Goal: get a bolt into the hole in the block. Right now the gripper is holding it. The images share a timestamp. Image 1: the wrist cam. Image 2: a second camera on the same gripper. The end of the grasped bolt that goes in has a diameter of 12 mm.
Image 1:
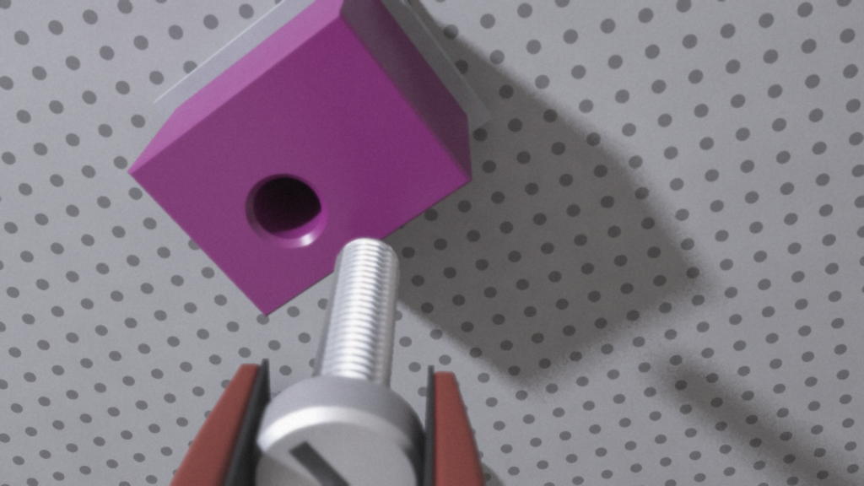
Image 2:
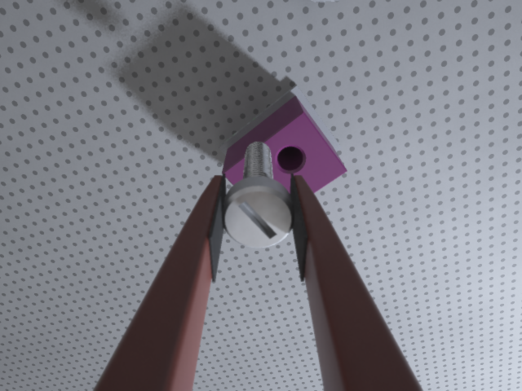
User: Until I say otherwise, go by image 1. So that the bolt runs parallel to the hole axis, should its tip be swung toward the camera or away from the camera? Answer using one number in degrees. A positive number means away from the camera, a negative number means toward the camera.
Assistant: 0
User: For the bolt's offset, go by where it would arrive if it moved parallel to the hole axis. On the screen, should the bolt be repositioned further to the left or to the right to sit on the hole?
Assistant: It should be repositioned further to the left.
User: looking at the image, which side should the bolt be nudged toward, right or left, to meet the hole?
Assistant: left
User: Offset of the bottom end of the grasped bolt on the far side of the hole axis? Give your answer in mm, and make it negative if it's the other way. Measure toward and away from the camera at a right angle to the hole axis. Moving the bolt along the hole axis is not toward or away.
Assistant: 2.8
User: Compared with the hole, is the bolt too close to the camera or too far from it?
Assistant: Too far
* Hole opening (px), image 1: (286, 211)
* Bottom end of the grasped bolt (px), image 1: (368, 265)
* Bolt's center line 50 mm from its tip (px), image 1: (342, 442)
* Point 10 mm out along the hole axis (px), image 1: (278, 235)
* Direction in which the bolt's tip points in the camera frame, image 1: [0.01, -0.46, 0.89]
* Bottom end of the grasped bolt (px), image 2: (258, 153)
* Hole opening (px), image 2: (290, 159)
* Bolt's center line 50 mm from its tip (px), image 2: (258, 207)
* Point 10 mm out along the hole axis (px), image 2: (292, 167)
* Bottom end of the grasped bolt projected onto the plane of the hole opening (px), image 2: (258, 147)
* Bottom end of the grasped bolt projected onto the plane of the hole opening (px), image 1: (370, 245)
